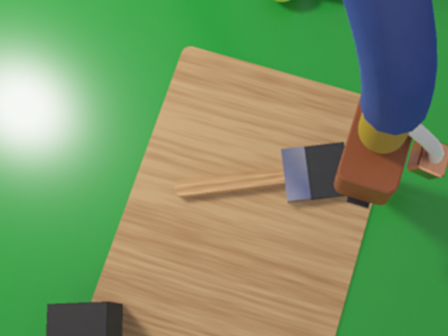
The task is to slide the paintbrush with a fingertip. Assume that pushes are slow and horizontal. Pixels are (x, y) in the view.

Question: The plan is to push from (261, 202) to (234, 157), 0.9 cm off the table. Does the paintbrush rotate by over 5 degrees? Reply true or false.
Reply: true
